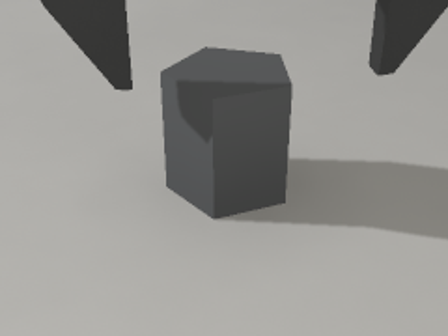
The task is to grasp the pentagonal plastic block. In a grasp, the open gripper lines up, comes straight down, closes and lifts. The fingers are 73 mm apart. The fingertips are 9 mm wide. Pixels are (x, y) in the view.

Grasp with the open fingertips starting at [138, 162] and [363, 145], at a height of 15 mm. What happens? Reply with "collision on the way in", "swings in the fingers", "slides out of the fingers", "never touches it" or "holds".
holds
